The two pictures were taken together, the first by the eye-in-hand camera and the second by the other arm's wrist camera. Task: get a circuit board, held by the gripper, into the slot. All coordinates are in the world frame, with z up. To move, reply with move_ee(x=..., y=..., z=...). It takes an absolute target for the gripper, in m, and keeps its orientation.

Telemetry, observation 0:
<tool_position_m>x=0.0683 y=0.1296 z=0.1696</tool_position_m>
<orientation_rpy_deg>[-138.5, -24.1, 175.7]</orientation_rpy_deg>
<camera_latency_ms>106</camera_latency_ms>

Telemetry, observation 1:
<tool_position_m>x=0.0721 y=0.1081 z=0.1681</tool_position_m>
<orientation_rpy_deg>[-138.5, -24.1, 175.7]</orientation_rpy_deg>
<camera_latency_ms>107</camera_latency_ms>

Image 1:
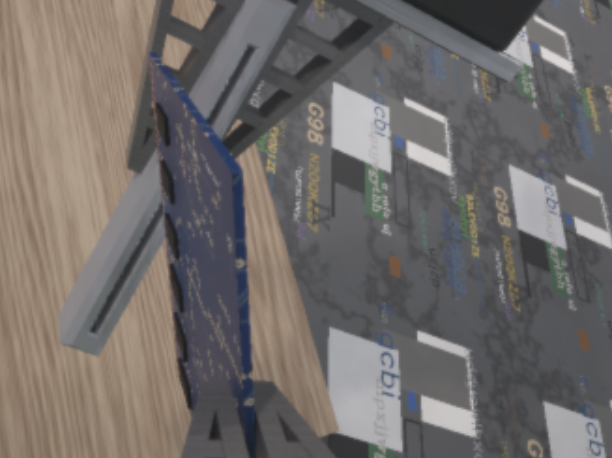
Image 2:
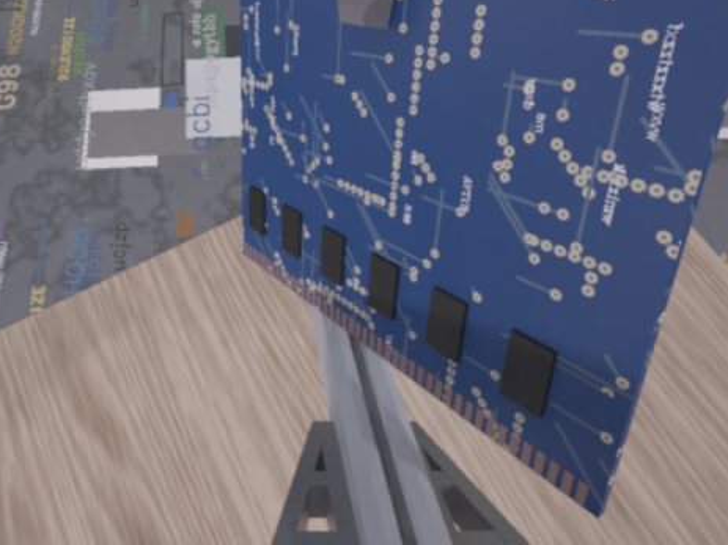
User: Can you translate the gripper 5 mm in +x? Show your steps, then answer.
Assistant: Now at x=0.0721 y=0.1081 z=0.1681
Move by x=0.0050 y=0.0000 z=0.0000
x: 0.0721 + 0.0050 = 0.0771
y: 0.1081 + 0.0000 = 0.1081
z: 0.1681 + 0.0000 = 0.1681
=> move_ee(x=0.0771, y=0.1081, z=0.1681)
